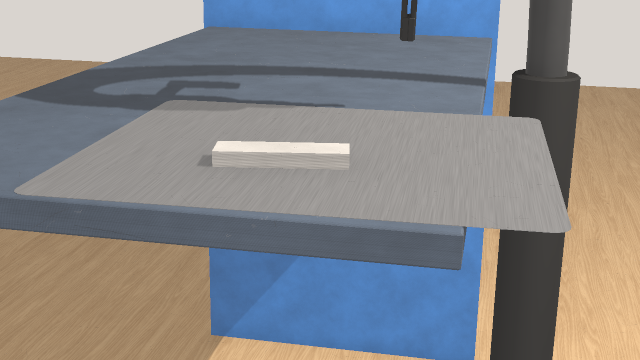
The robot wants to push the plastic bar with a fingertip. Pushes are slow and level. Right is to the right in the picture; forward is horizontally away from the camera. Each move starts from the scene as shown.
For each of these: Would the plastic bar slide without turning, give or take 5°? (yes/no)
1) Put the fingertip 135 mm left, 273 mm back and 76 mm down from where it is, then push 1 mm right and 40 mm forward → yes
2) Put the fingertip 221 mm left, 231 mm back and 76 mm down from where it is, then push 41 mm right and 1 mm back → yes
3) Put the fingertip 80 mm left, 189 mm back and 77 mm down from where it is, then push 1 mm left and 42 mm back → no
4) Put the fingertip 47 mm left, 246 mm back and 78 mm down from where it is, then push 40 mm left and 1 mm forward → yes
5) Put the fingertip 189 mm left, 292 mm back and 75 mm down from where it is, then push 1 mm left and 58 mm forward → no
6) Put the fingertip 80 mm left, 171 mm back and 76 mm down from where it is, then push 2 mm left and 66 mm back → no
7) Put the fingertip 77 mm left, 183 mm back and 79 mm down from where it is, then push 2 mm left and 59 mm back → no
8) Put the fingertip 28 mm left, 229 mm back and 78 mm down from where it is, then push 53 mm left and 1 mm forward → yes
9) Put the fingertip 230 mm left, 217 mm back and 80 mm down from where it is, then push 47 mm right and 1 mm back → yes
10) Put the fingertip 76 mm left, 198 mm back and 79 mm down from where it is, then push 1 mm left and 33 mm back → no
